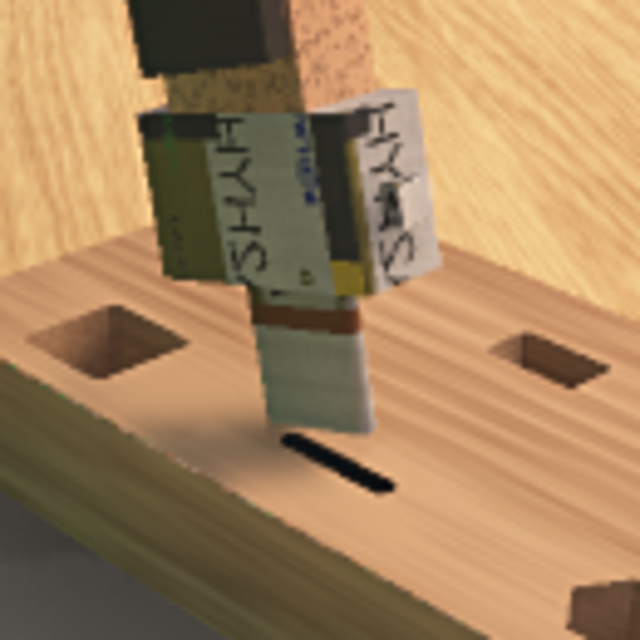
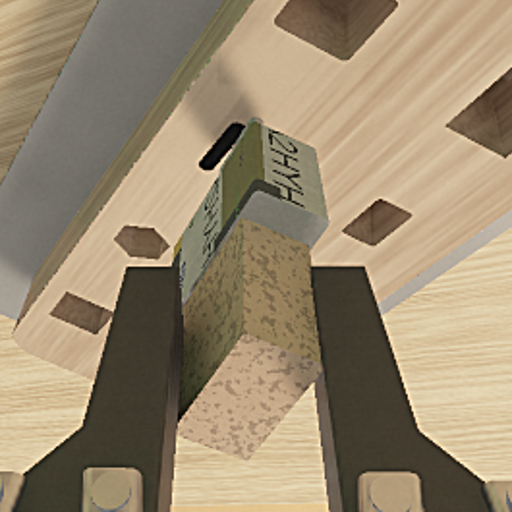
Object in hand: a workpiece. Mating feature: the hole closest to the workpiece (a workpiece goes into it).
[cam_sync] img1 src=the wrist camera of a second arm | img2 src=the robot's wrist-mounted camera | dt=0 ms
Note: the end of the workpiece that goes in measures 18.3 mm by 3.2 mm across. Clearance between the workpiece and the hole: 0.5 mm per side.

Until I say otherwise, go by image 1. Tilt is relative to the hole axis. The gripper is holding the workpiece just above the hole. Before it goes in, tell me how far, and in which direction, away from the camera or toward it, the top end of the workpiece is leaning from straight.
10 degrees, away from the camera

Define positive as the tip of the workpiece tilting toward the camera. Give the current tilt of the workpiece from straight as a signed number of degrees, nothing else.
10

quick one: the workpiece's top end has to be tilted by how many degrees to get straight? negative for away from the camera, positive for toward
+10°

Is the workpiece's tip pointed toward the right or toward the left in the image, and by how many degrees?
Toward the right, 11°

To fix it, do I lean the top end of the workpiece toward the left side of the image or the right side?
Right side

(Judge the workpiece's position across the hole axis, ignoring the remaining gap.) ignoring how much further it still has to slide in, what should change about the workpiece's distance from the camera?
make it closer

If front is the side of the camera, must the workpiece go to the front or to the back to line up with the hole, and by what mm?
To the front, 5.5 mm.

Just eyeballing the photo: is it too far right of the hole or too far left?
It's too far left.

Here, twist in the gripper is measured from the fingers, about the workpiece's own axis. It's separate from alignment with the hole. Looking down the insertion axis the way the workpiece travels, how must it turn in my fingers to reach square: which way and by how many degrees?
Counterclockwise, 29 degrees
